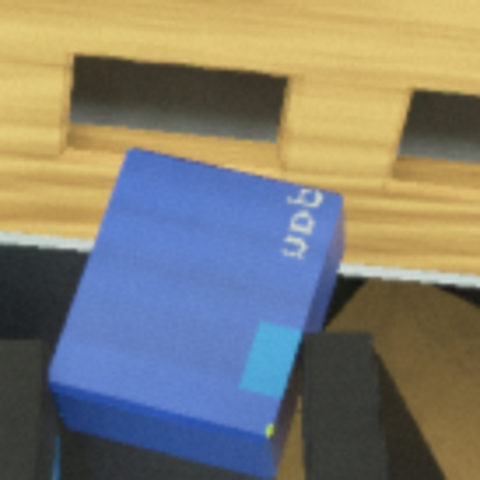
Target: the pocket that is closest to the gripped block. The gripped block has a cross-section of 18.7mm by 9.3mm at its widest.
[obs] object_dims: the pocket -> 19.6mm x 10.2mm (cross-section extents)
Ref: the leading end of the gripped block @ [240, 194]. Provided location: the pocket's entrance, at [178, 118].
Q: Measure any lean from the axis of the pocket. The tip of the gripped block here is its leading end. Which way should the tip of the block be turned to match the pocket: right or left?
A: Left

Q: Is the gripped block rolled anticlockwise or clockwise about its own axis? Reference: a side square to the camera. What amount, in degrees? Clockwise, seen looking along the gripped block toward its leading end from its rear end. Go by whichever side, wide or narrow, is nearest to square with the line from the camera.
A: anticlockwise, 12.6°

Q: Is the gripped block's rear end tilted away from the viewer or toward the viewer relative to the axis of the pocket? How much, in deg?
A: away, 24.5°

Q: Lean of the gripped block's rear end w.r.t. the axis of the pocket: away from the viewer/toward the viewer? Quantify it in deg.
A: away, 24.5°

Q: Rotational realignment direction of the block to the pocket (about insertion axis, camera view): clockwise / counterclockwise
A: clockwise

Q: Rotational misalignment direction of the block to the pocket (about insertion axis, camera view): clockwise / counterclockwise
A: counterclockwise

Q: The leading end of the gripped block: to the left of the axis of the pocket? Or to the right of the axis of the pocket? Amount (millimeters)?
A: right, 5.4 mm

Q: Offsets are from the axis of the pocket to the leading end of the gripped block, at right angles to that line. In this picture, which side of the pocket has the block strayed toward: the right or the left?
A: It has strayed toward the right.
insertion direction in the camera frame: [0.00, -0.74, 0.67]
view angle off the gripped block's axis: 63.2°
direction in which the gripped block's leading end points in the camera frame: [0.29, -0.91, 0.29]
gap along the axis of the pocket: 11.2 mm
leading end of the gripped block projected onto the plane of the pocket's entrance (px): [238, 116]
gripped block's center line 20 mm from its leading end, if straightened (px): [244, 354]
